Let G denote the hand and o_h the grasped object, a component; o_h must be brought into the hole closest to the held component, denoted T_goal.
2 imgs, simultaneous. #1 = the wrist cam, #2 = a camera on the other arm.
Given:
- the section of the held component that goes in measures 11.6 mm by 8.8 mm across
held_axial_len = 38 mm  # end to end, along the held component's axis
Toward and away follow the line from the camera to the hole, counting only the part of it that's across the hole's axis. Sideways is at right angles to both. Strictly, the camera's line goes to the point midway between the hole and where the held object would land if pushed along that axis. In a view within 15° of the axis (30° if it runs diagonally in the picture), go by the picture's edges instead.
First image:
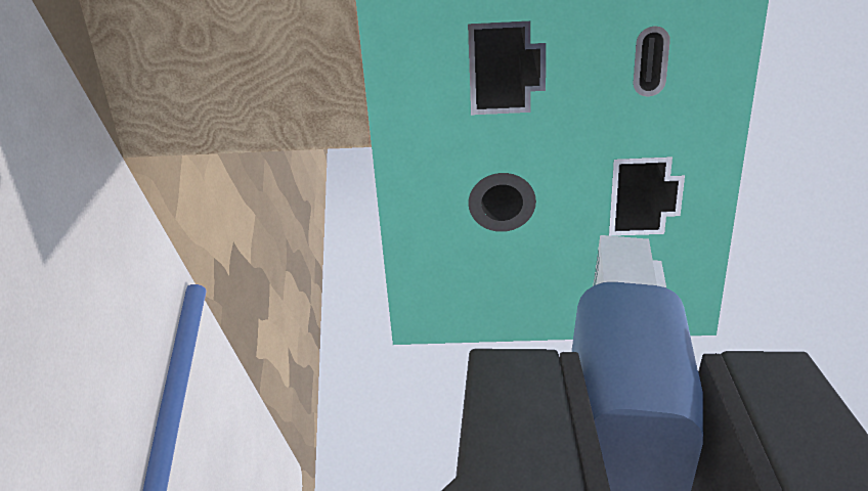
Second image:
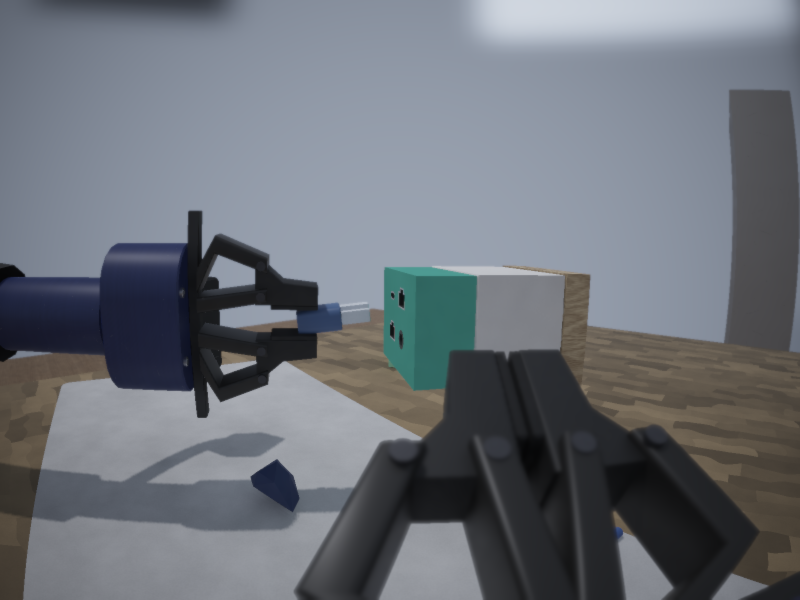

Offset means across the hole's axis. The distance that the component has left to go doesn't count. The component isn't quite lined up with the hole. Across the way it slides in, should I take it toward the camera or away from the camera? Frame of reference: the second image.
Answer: away
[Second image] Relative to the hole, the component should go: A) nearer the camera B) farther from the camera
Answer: B
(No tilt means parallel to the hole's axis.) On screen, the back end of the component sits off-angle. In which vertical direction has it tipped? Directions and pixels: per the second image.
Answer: Down
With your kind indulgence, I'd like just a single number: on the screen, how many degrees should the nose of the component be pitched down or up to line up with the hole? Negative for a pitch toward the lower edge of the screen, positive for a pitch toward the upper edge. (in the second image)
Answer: -5.5°
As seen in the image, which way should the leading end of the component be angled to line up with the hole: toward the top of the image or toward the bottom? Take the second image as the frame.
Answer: bottom
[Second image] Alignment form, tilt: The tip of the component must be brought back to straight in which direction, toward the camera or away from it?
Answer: The tip must be brought back 3.2° away from the camera.
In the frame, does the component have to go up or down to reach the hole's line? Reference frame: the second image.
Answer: It has to go up in the frame.
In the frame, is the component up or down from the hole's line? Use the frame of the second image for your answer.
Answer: It's down from the line in the frame.
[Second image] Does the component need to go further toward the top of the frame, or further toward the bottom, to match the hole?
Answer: Further toward the top
